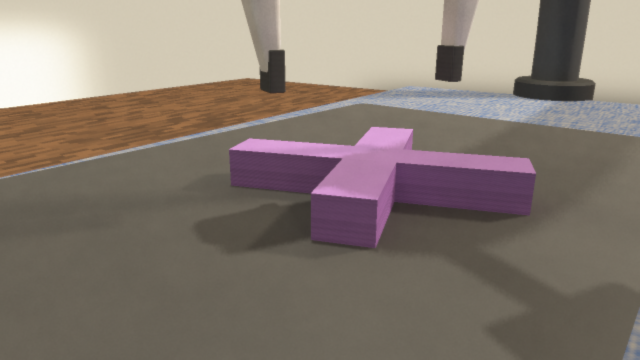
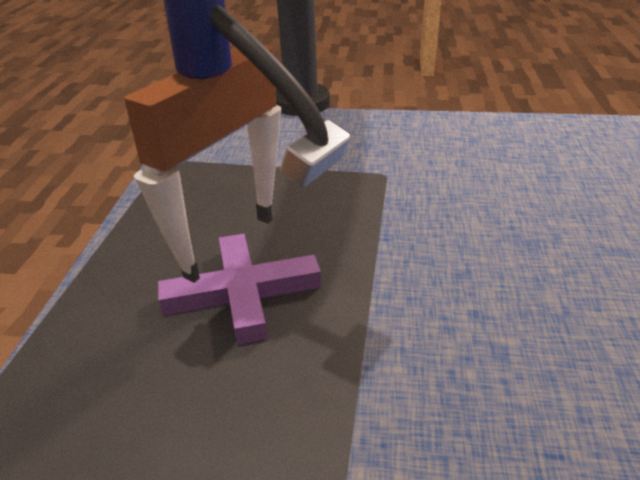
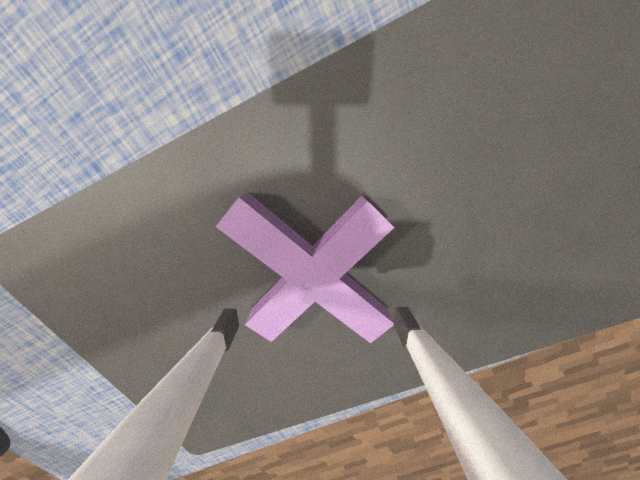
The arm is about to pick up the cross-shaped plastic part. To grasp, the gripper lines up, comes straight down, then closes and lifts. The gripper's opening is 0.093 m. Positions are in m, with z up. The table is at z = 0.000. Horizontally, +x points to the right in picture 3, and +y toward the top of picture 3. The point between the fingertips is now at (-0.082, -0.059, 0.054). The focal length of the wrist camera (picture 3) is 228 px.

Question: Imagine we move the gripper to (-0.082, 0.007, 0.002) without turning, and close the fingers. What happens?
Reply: A finger hits the cross-shaped plastic part on the way in.

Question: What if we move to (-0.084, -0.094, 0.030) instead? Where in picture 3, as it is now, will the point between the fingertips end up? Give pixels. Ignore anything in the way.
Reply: (313, 331)
